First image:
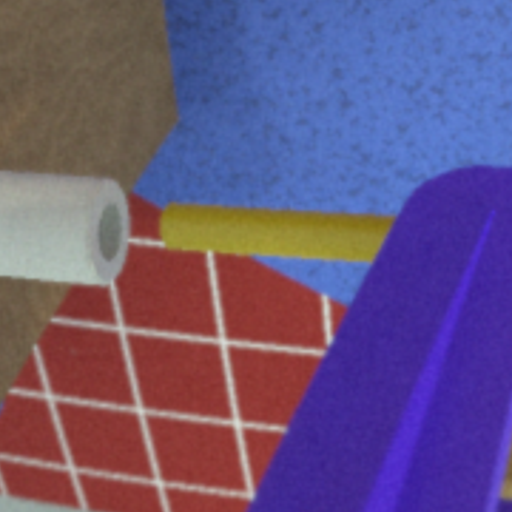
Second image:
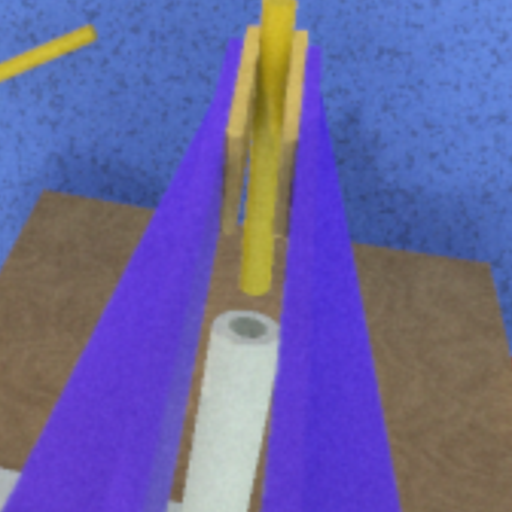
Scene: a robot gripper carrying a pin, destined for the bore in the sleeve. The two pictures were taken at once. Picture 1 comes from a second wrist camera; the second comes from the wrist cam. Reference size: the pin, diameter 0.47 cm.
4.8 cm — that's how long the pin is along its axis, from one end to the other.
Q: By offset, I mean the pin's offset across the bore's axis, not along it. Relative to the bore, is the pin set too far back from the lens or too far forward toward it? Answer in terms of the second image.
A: Too far back from the lens, 1.8 mm.
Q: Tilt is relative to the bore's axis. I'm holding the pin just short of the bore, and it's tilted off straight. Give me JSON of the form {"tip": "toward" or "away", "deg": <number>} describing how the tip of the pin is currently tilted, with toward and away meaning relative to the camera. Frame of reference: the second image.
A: {"tip": "away", "deg": 6}
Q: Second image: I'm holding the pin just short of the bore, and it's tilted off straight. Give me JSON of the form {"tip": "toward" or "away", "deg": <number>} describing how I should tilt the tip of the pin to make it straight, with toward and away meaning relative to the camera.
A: {"tip": "toward", "deg": 6}
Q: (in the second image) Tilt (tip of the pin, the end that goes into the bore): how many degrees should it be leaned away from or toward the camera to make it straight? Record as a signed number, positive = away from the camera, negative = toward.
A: -6°
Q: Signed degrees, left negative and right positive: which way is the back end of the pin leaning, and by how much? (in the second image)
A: -4°
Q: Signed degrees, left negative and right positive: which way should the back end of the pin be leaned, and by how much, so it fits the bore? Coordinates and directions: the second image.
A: +4°
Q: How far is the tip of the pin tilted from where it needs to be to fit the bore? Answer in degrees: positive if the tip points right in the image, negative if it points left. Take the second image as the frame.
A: +4°
